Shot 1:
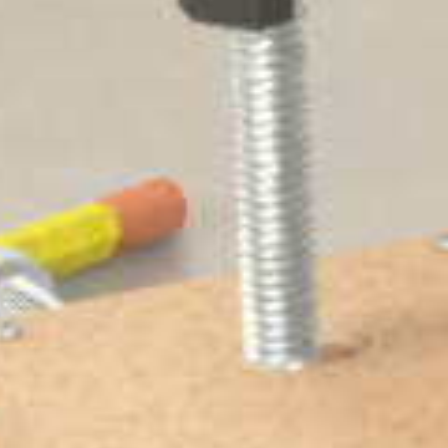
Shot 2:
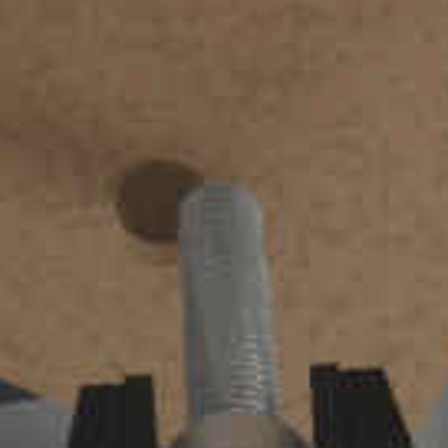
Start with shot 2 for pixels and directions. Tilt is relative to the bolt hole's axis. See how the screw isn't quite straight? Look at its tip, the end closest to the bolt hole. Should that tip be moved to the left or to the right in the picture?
Right

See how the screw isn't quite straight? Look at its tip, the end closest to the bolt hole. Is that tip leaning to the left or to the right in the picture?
Left

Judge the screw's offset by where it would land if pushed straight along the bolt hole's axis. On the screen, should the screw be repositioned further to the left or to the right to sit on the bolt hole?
It should be repositioned further to the left.

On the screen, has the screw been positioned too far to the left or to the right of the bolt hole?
It has been positioned too far to the right.
